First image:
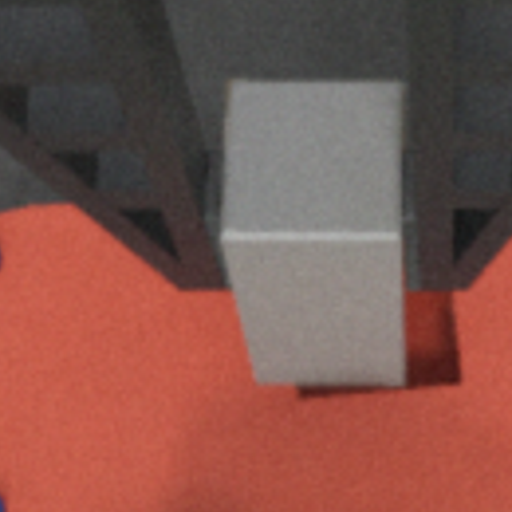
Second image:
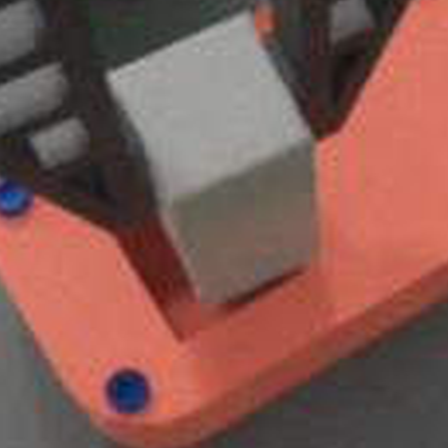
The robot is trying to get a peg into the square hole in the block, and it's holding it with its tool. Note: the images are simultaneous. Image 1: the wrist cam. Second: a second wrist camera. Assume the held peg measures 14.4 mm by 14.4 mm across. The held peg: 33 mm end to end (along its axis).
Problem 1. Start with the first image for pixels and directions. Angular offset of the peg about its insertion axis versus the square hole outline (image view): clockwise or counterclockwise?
clockwise
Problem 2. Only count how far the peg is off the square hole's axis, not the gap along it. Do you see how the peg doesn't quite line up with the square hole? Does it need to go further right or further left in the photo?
It needs to go further right.
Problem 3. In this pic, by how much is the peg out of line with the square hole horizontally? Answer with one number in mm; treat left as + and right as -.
+4.1 mm
